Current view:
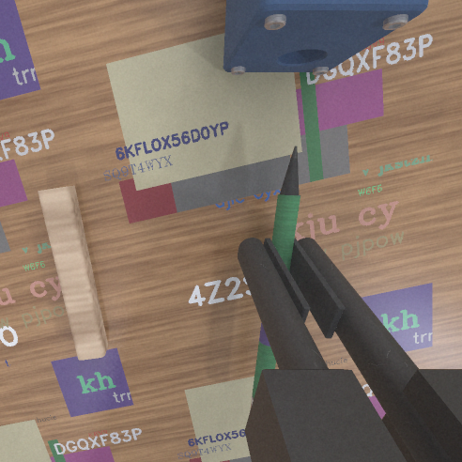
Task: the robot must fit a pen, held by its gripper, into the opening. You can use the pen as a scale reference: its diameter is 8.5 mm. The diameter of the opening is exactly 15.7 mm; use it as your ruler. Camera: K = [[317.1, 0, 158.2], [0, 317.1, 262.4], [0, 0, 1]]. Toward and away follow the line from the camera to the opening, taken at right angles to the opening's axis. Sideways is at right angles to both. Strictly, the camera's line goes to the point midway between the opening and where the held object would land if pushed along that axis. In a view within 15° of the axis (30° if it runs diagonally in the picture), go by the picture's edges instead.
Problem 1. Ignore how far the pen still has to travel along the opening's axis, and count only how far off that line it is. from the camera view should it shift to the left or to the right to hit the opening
to the left

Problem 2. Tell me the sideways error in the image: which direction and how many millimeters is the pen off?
Right, 1.4 mm

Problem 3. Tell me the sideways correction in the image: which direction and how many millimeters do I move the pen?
Left, 1.4 mm

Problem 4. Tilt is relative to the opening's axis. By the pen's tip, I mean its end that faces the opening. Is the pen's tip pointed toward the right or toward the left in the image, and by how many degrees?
Toward the right, 2°

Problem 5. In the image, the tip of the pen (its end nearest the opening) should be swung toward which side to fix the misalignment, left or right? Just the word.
left
